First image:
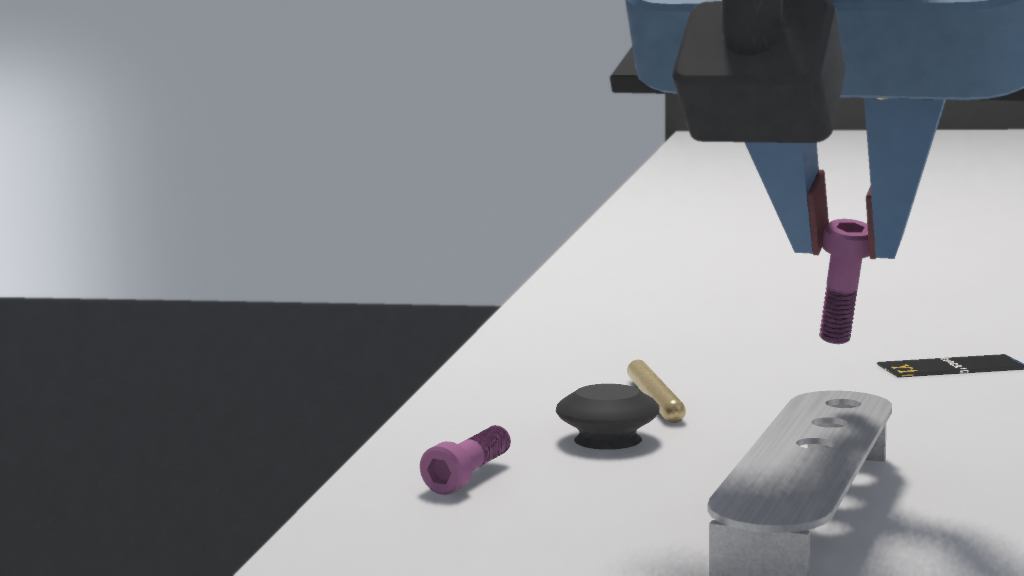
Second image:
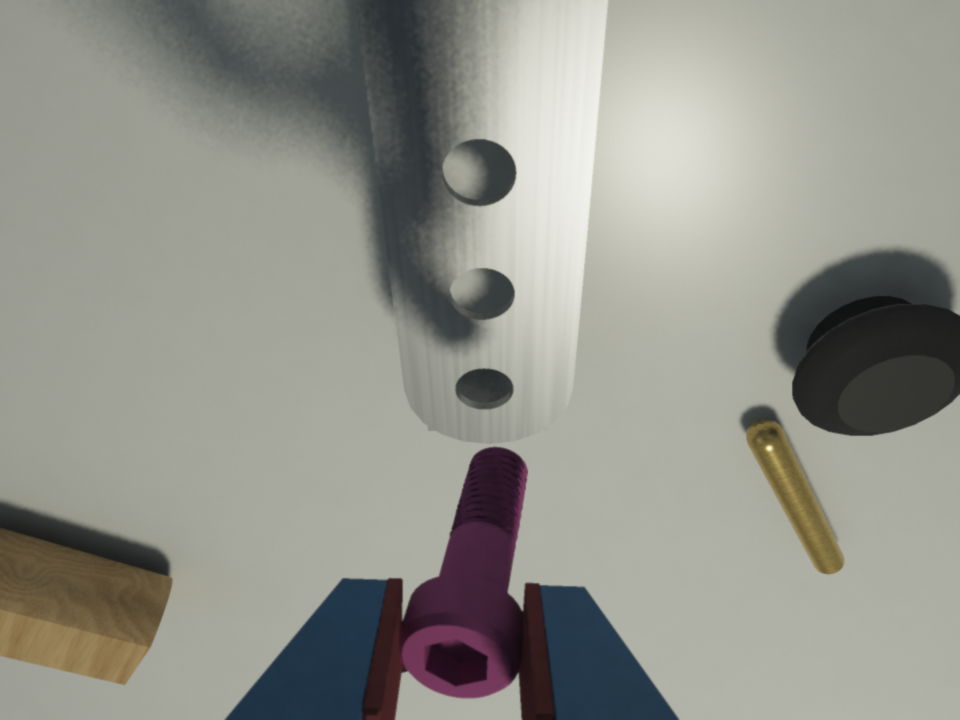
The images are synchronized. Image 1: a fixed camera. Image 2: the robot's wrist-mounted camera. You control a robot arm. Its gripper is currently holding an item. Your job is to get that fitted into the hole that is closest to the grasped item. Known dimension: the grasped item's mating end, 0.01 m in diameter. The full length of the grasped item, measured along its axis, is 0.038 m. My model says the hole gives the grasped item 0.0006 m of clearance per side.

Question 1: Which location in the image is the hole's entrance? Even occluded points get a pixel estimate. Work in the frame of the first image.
(843, 403)
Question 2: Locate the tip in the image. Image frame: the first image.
(834, 337)
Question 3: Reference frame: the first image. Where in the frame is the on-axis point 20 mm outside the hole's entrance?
(844, 342)
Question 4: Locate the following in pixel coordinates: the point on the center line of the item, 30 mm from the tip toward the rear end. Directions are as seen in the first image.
(847, 250)
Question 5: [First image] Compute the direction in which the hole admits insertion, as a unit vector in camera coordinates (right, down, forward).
[0.02, 0.98, 0.19]
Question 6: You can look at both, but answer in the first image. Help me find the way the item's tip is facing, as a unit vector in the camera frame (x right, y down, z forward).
[-0.04, 0.90, 0.43]
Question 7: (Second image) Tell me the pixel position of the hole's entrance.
(484, 389)
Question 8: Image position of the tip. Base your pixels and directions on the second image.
(498, 469)
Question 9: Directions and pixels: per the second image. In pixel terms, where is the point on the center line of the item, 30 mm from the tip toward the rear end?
(466, 613)
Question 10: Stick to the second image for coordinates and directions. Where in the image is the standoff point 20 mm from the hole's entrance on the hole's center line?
(484, 472)
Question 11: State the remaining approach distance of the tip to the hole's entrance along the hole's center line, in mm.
22 mm
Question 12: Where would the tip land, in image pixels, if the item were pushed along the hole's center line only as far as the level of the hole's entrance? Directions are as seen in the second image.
(497, 375)
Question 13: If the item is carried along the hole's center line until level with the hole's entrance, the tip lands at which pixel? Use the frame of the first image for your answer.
(833, 405)
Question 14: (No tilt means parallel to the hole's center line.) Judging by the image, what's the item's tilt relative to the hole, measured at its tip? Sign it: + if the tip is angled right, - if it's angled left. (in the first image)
-6°
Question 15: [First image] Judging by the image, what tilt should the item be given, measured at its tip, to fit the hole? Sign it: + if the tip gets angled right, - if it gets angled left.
6°
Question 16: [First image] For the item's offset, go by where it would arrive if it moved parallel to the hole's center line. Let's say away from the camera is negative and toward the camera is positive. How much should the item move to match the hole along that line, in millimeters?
-3 mm
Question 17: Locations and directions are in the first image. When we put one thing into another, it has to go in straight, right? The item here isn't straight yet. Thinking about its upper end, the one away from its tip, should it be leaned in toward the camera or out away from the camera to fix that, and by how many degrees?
Out away from the camera, 13 degrees.
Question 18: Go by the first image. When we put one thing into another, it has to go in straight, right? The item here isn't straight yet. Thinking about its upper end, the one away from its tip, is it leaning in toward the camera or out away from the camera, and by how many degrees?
In toward the camera, 13 degrees.
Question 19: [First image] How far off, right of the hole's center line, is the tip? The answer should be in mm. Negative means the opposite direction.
-3
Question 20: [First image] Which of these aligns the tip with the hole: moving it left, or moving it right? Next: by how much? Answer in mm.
right, 3 mm
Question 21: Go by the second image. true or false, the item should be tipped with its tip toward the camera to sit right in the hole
true
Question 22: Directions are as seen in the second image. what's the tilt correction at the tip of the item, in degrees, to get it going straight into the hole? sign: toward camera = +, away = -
+12°
